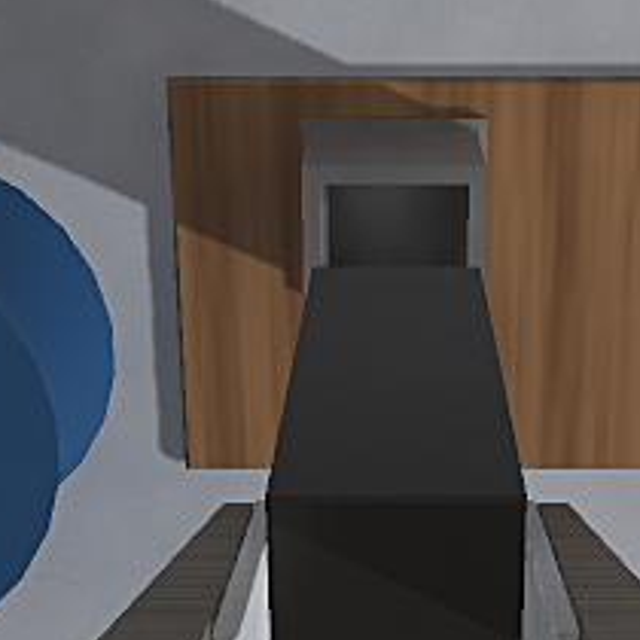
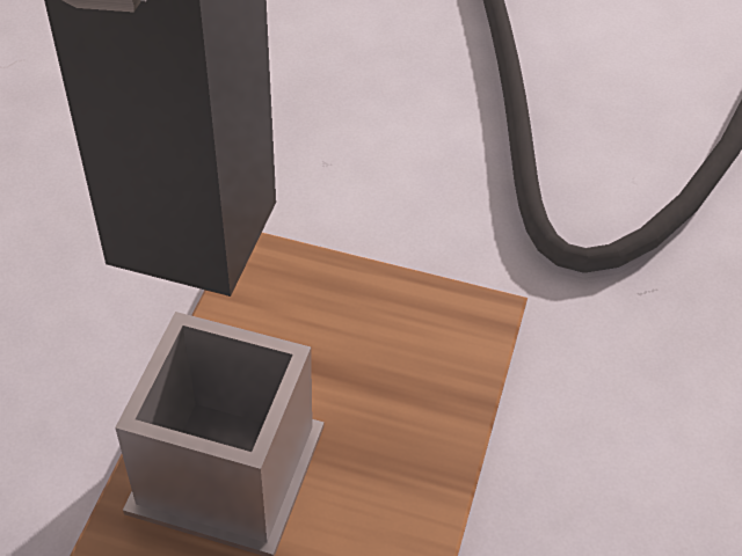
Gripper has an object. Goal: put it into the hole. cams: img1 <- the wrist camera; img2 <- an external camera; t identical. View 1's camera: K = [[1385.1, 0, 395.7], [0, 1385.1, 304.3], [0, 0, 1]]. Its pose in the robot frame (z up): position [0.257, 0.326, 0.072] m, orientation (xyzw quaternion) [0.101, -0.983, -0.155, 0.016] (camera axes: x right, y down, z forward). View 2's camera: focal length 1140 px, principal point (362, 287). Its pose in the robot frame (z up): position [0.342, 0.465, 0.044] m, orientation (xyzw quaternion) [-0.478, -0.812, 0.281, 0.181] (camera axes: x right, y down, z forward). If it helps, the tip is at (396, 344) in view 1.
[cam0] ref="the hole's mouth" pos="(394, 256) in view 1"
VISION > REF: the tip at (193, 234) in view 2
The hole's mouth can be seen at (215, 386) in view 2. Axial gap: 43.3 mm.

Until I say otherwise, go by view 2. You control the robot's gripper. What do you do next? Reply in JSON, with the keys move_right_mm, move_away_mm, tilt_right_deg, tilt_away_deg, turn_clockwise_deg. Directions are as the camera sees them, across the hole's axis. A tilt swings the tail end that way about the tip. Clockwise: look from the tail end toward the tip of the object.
{"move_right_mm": 0.4, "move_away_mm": -0.5, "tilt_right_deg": 0, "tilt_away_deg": 0, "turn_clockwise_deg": 0}
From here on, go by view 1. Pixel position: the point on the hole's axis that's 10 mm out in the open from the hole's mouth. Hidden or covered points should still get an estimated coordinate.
(394, 274)
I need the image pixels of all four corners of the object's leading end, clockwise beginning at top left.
(316, 269), (475, 269), (473, 416), (319, 416)
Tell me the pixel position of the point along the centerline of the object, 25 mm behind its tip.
(396, 419)
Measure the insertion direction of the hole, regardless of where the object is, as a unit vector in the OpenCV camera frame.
[0.00, -0.31, 0.95]
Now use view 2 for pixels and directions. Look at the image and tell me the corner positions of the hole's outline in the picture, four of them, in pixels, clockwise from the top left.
(182, 325), (293, 354), (251, 452), (134, 419)
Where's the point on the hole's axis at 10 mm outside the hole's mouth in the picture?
(211, 355)
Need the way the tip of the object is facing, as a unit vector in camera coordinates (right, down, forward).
[-0.02, 0.63, 0.78]
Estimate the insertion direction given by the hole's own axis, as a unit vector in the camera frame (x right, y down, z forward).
[-0.02, 0.63, 0.78]
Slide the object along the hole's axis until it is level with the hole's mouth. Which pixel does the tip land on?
(213, 384)
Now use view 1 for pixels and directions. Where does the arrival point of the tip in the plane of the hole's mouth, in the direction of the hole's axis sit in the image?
(396, 252)
